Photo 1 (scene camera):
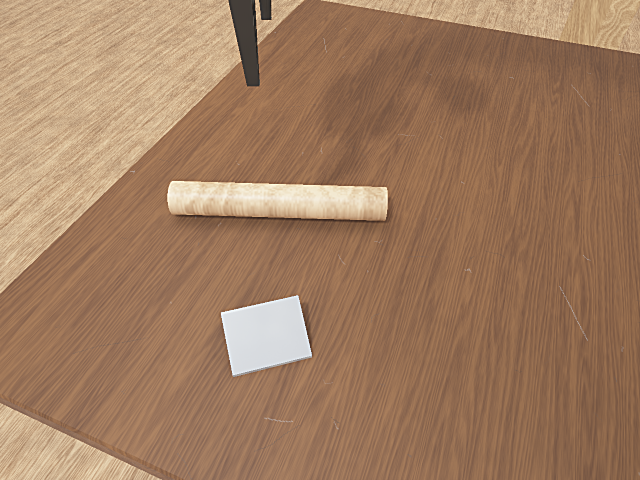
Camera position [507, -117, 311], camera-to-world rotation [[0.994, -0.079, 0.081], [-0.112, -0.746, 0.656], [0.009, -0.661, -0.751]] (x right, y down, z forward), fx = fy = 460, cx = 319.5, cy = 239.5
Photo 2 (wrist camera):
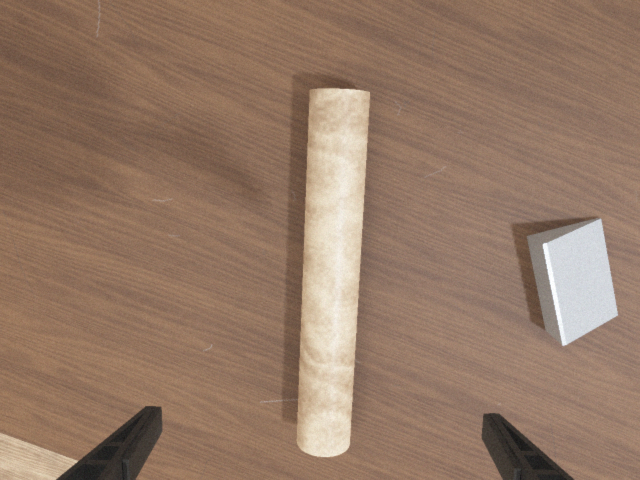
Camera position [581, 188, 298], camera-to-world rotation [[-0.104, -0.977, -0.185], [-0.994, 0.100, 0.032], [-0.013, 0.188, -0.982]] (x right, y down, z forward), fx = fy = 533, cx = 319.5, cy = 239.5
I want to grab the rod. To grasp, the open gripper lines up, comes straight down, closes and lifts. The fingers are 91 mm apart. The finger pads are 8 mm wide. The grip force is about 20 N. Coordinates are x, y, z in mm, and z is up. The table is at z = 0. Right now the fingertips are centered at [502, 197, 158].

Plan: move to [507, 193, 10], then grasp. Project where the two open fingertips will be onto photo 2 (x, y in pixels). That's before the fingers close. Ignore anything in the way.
[249, 272] and [412, 275]

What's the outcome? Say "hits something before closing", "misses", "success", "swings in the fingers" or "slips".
success
